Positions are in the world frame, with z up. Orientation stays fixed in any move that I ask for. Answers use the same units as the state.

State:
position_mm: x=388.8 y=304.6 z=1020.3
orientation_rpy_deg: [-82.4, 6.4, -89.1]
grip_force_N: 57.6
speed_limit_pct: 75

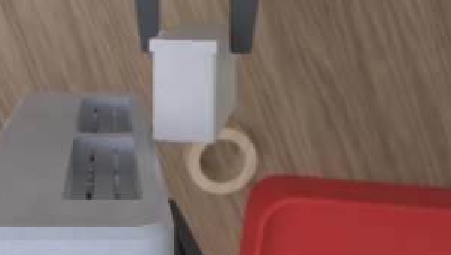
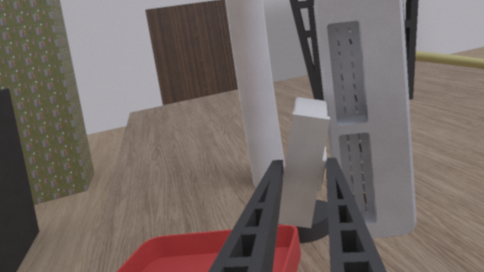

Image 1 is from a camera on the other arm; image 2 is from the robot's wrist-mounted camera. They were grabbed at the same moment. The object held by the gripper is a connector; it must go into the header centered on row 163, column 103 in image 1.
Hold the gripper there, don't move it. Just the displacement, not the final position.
x=0.0 y=0.0 z=0.0
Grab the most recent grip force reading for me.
57.6 N
